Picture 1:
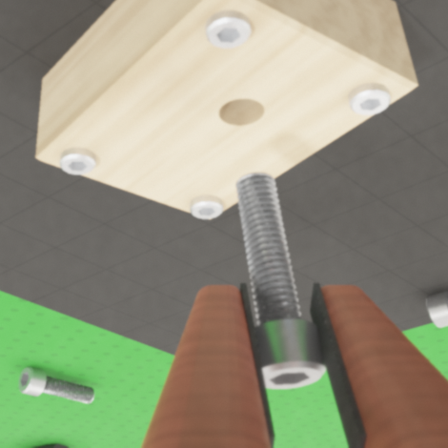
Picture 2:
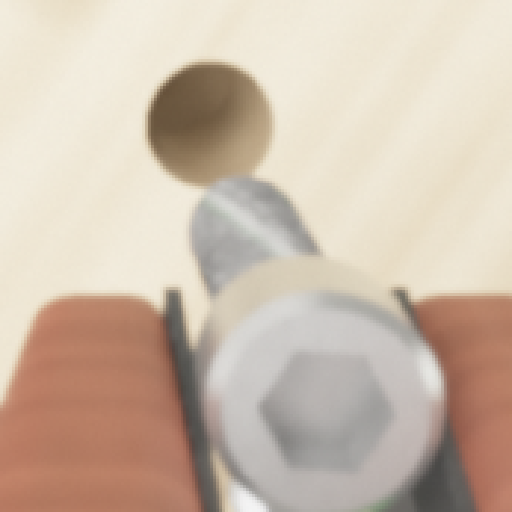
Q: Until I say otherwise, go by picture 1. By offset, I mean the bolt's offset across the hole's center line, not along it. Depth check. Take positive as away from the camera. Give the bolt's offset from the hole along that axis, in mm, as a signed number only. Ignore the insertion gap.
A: -2.4
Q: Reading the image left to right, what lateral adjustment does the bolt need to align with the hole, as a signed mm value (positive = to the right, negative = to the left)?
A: -0.9 mm
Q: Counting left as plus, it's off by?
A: -0.9 mm
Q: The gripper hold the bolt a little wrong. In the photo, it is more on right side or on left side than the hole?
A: Right side
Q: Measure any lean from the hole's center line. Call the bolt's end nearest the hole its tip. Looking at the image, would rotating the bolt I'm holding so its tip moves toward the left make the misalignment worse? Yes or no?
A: Yes
